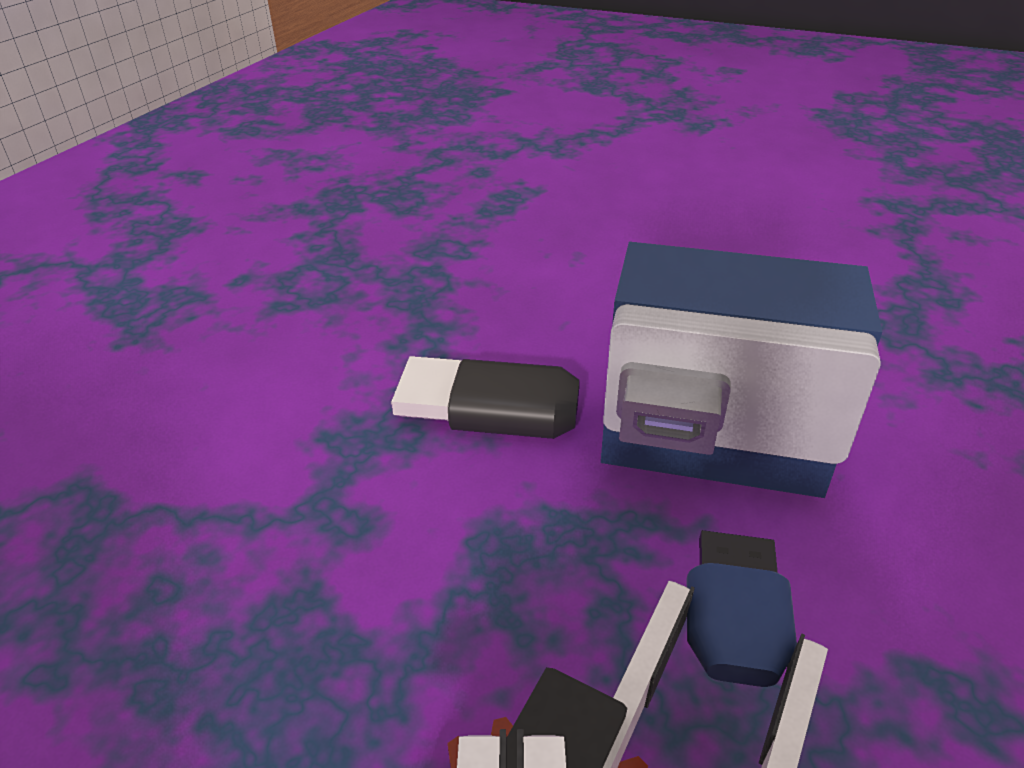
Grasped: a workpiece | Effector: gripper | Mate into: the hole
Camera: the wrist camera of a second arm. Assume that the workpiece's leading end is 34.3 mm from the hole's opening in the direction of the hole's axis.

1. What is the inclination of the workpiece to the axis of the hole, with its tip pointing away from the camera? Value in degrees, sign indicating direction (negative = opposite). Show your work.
If it were straight, the workpiece would be seen about 49° from end-on
It's seen about 54° from end-on
Its back end leans 54 - 49 = 5° away from the camera, so its tip points toward the camera
Final answer: -5

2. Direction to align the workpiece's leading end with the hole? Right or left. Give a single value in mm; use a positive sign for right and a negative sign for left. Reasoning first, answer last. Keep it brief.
Tip at (735, 540), hole at (668, 428)
Gap along the axis ≈ 34.3 mm
Pushed straight in, it lands at (737, 426)
Its miss has a component of 69.0 px right
Scale that way ≈ 4.41 px/mm
Offset = 69.0 / 4.41 = 15.6 mm
Final answer: -15.6

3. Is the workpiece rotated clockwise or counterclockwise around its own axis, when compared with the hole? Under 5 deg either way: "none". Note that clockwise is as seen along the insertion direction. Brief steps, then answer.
Across its tip, its midline runs from (699, 536) to (771, 545)
Matched to the hole, that would run from (699, 536) to (771, 544)
So it's rolled about 2° clockwise
Final answer: none

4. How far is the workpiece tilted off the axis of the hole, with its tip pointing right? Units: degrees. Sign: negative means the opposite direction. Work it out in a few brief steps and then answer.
Tip at (735, 540)
20 mm back along its center line: (740, 633)
If it were straight, that would be at (733, 626)
The difference has a component of 7.7 px right
At about 5.86 px/mm, that's 7.7 / 5.86 = 1.3 mm
Its back end leans asin(1.3 / 20) = 4° that way, so its tip points left
Final answer: -4

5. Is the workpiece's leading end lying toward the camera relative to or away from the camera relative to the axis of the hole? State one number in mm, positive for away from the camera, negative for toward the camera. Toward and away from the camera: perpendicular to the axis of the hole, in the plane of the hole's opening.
-2.1

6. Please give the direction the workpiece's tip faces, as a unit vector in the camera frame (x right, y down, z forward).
[0.16, -0.68, 0.71]

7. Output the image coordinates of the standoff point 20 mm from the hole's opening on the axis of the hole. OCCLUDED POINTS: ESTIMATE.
(661, 488)

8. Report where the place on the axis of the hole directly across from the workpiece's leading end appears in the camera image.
(655, 538)
